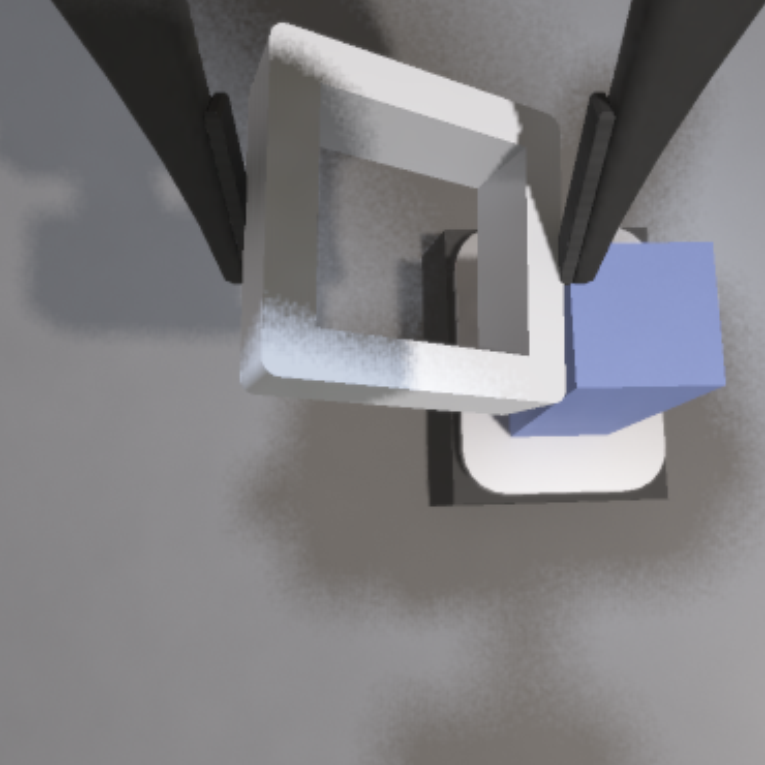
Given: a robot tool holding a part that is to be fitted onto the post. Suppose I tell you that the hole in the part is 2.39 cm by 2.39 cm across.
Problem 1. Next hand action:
Swing the part's tail end 24° left, pivoting on its leading end. Move the part 39.5 mm right and 2.2 mm up in the image. Then slide it straight on.
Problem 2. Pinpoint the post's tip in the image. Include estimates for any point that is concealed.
(646, 313)
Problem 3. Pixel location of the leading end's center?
(390, 263)
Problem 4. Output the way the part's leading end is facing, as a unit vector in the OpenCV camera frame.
[-0.44, 0.09, 0.90]
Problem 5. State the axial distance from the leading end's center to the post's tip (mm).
22.3 mm
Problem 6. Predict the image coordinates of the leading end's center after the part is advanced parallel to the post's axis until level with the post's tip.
(390, 324)
